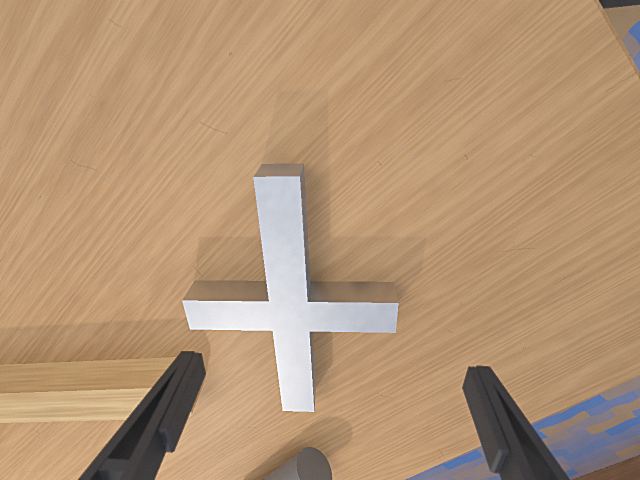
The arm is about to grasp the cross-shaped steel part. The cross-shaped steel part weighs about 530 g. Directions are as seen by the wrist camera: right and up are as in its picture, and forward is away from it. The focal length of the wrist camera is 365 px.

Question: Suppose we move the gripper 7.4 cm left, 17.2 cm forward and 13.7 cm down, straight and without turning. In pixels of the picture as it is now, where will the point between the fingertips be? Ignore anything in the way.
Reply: (220, 475)

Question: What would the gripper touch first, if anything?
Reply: The rod

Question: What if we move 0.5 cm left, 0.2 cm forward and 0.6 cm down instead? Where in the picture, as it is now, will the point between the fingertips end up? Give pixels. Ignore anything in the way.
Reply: (313, 392)

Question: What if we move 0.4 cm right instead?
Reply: (348, 369)
